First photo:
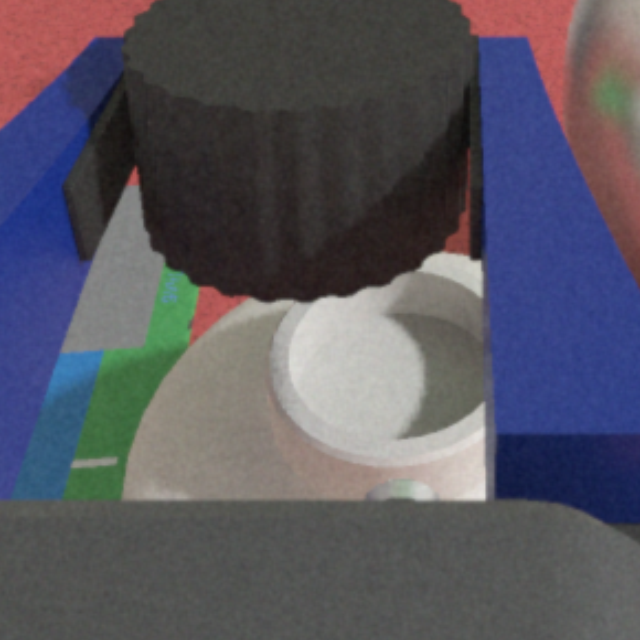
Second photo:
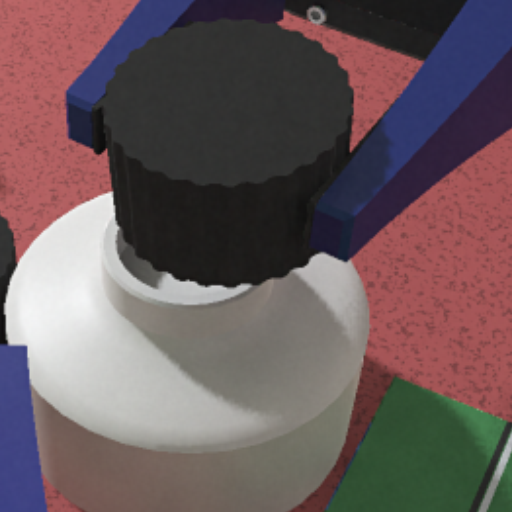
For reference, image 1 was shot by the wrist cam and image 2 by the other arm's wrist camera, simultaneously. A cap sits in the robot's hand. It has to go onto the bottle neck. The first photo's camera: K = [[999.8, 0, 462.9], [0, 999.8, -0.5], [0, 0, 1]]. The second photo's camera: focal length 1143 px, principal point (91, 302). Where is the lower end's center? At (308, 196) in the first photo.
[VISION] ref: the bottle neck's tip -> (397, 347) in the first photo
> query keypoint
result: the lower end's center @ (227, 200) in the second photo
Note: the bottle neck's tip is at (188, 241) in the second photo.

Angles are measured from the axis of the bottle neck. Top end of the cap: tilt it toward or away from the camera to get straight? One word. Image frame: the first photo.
toward
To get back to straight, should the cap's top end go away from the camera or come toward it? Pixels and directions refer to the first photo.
Toward
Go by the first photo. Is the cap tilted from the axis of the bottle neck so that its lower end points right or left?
Left
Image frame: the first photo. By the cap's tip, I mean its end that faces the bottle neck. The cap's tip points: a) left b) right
a
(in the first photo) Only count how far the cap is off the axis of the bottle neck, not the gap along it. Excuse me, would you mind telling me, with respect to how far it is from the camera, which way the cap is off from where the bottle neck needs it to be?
Too far from the camera
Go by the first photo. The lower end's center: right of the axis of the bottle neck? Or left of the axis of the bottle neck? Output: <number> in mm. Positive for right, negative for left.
-10.9
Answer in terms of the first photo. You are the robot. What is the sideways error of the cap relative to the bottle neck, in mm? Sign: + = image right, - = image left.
-10.9 mm
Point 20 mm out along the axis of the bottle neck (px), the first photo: (393, 239)
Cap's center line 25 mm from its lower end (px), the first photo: (301, 32)
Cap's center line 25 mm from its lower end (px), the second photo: (226, 100)
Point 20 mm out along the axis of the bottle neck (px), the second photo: (191, 170)
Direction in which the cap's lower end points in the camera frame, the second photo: [0.10, 0.63, 0.77]
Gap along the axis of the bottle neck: 22.5 mm
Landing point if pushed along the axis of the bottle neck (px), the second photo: (221, 281)
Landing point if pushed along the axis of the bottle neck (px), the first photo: (320, 316)
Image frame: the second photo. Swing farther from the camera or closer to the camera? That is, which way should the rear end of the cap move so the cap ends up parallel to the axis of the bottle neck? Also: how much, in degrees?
Farther, 4°
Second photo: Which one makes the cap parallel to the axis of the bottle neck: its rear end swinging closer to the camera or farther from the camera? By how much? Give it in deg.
Farther, 4°
